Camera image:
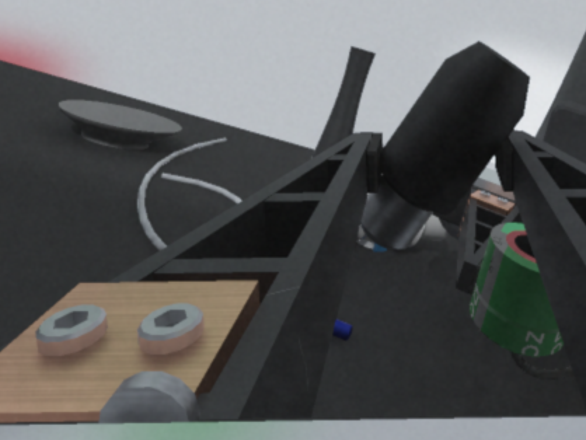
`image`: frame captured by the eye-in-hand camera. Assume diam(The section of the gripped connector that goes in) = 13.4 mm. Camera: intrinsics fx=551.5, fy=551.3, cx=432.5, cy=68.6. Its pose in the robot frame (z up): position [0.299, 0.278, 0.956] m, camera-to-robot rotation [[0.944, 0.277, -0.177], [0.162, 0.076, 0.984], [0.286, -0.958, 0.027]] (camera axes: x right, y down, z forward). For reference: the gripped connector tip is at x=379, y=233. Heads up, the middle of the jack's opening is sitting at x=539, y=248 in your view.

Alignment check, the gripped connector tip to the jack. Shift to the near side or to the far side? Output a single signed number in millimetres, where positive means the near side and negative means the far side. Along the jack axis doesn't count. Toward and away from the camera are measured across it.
-37.5
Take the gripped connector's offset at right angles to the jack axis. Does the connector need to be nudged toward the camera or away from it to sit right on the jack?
Away from it
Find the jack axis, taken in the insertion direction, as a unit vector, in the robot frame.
[0.00, 0.20, -0.98]
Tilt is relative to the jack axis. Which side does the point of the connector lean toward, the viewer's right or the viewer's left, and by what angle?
The viewer's left, 20°
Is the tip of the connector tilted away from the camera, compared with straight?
No
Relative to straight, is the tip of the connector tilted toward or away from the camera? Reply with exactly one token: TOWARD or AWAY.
TOWARD
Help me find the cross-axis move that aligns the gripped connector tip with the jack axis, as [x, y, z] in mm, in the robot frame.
[36.5, 37.9, 7.8]
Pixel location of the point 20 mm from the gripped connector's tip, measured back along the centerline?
x=431, y=160
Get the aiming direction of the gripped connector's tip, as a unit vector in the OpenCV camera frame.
[-0.57, 0.81, 0.14]
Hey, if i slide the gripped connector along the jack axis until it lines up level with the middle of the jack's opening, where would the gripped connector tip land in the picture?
x=370, y=269
